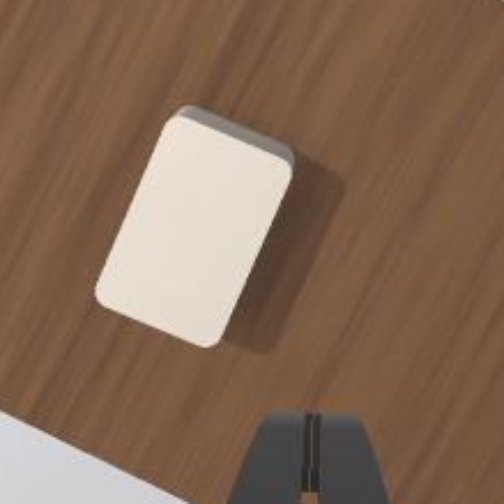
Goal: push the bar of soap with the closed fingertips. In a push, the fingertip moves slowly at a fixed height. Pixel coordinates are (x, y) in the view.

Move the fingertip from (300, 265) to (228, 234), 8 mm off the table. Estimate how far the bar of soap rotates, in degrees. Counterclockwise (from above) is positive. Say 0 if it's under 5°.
0
